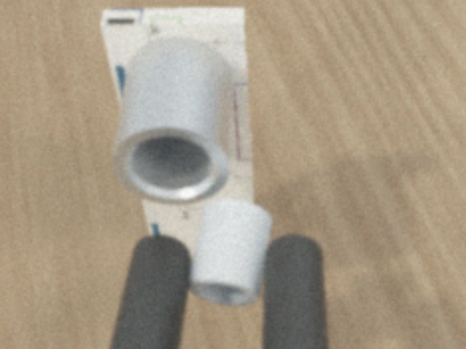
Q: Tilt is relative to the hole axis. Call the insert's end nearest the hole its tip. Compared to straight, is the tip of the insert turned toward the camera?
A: Yes

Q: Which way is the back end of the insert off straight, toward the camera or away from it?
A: Away from the camera, by 12.7°.

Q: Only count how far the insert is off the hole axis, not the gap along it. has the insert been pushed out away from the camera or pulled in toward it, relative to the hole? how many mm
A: pushed out away from the camera, 9.4 mm

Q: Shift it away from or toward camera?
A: Toward

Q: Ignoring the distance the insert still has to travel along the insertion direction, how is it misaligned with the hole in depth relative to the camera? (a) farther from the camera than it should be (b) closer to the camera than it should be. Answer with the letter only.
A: a

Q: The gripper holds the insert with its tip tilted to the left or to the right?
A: The tip is tilted to the right.

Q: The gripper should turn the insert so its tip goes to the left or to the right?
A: So the tip goes to the left.

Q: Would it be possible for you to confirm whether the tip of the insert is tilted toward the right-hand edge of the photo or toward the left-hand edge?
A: It is tilted toward the right-hand edge.

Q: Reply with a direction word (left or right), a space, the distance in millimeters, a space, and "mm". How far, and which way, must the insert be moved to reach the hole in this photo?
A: left 12.4 mm

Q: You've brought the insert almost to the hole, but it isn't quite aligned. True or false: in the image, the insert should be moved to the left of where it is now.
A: True

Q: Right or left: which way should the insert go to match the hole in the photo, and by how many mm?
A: Left, 12.4 mm
